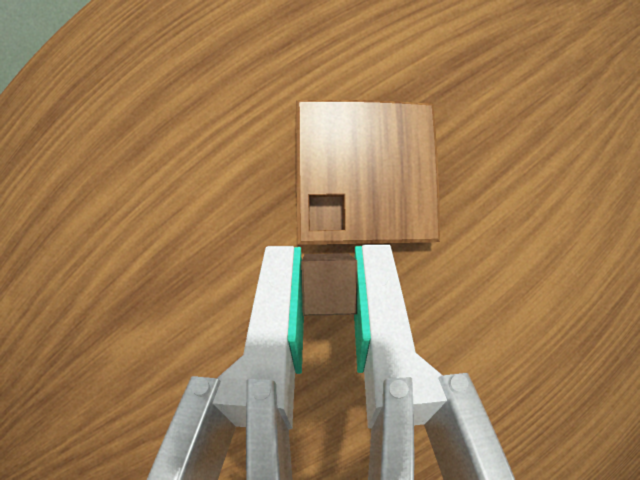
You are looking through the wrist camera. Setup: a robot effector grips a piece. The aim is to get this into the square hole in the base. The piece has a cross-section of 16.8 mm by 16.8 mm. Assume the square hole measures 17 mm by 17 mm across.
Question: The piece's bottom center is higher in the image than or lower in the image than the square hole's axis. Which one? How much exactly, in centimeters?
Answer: 2.57 cm lower
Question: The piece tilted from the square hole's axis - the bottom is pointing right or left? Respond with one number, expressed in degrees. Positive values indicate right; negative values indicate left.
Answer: 0.0
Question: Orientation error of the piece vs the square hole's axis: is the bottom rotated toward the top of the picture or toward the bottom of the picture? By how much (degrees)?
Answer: 0.0°
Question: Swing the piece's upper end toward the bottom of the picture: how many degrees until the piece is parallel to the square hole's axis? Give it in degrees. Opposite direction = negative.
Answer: 0.0
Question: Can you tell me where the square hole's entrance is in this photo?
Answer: [327, 212]
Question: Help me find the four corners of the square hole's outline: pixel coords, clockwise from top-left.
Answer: [308, 194], [344, 194], [345, 229], [309, 230]
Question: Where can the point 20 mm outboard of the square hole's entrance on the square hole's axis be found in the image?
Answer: [328, 210]
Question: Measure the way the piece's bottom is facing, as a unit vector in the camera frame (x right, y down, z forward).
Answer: [-0.02, -0.03, 1.00]
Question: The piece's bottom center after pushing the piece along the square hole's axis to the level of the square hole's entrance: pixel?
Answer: [324, 266]
